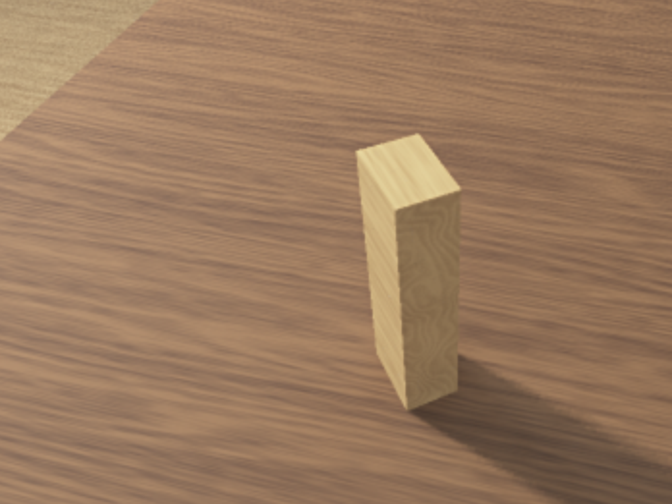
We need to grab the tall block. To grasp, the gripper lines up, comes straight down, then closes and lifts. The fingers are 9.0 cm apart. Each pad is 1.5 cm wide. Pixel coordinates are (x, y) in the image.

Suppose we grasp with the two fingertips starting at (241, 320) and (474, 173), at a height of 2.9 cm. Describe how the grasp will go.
The fingers miss it, and close on air.
